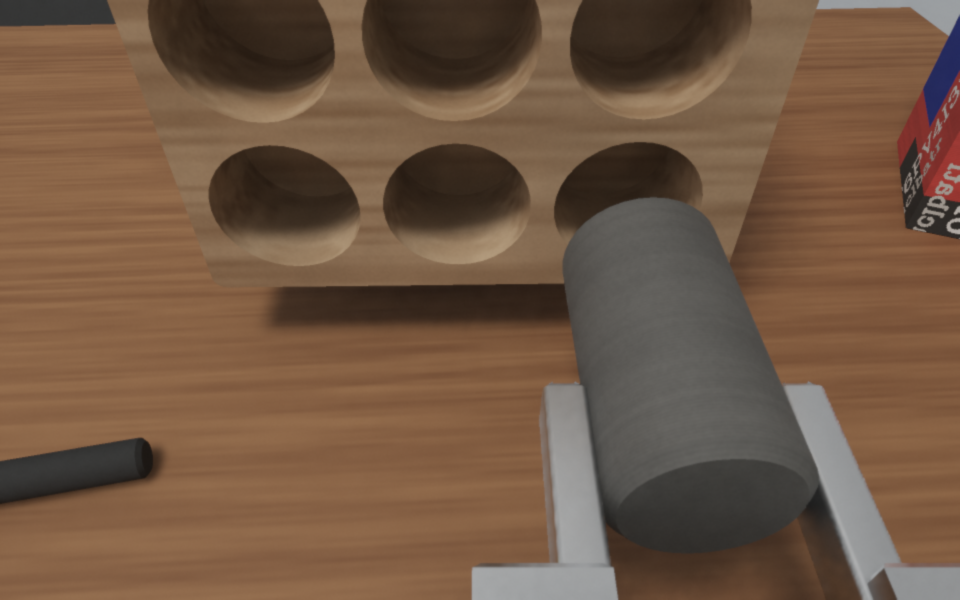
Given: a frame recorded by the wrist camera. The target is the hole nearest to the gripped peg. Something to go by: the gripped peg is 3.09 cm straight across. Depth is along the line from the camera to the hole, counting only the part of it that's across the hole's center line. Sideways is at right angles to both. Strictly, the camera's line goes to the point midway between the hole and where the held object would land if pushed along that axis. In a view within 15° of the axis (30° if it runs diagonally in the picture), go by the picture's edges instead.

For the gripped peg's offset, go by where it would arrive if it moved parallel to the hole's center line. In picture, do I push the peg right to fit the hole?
Yes

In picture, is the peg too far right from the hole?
No

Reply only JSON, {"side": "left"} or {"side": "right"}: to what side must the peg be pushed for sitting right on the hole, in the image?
{"side": "right"}

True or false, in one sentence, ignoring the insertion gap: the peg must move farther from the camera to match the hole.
False, it must not move farther from the camera.
